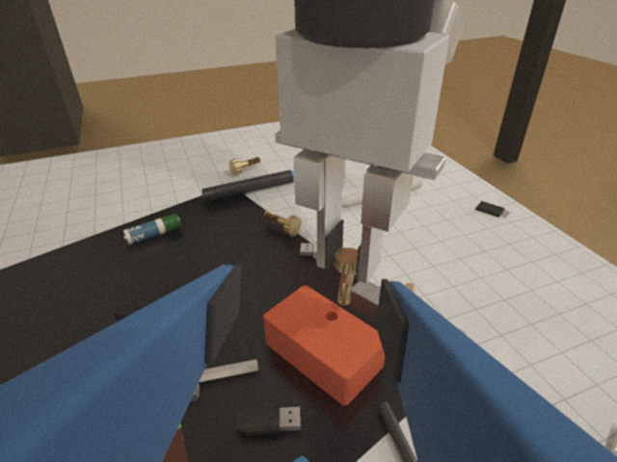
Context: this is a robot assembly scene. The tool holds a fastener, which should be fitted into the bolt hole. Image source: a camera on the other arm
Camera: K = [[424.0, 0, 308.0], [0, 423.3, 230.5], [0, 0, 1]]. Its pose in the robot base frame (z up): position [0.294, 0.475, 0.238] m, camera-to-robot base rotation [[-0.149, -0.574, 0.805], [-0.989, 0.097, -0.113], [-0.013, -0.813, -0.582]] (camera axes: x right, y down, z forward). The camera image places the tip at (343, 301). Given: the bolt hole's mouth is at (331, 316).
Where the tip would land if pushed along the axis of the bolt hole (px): (343, 313)
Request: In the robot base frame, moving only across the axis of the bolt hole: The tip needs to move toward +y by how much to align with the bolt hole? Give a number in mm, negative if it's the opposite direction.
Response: 8
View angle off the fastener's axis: 49°
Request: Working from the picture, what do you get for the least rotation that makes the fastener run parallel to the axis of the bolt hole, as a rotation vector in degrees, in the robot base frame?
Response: [-5, -3, 0]
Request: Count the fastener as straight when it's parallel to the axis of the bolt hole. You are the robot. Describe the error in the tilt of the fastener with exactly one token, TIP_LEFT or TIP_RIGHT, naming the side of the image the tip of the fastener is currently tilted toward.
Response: TIP_LEFT
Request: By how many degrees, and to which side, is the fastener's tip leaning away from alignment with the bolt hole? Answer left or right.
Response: 4 degrees, left
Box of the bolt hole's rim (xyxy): [325, 311, 338, 320]
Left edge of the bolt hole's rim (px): (325, 315)
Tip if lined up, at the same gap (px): (332, 303)
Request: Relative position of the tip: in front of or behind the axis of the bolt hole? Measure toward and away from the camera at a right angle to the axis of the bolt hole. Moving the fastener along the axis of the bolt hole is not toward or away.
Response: Behind
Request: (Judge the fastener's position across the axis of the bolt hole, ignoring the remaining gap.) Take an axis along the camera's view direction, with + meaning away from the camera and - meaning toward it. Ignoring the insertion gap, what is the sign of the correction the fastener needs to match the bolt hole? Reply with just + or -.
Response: -
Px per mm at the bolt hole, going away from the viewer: 1.1
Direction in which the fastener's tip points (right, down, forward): [-0.06, 0.85, 0.53]
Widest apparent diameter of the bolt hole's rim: 13 px
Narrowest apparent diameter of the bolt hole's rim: 9 px
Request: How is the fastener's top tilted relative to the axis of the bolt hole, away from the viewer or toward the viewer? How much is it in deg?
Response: 4° away
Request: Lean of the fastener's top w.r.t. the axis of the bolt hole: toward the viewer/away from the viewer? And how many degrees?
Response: 4° away
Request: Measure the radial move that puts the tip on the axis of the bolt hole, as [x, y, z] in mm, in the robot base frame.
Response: [-0.8, 7.9, 0.0]
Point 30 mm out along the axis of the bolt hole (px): (332, 282)
